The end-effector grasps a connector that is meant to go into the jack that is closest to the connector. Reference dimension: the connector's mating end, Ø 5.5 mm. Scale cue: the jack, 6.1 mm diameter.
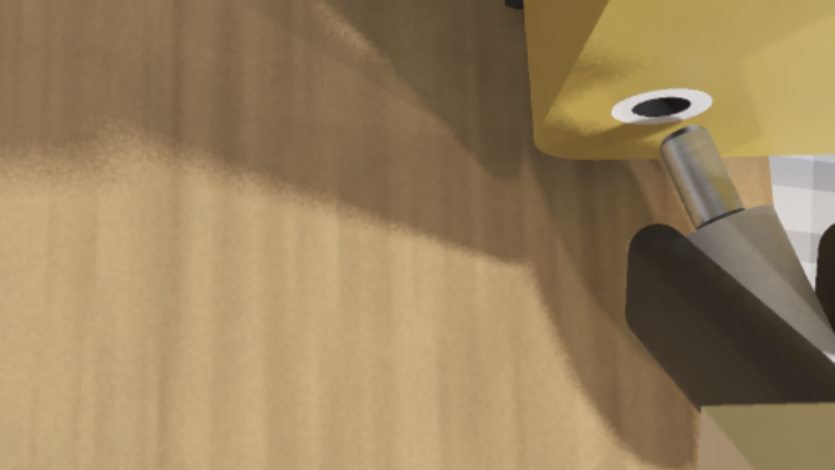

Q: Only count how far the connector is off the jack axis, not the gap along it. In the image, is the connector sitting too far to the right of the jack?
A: Yes

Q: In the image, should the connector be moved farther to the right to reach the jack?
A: No

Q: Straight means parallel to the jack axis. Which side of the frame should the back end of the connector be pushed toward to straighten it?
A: Left

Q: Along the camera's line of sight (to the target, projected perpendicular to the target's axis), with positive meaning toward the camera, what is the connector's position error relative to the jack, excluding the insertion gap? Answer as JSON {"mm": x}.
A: {"mm": -3.3}

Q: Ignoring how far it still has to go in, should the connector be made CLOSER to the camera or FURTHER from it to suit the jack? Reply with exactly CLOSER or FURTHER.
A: CLOSER

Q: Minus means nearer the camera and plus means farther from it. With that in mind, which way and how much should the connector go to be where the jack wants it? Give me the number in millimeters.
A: -3.3 mm
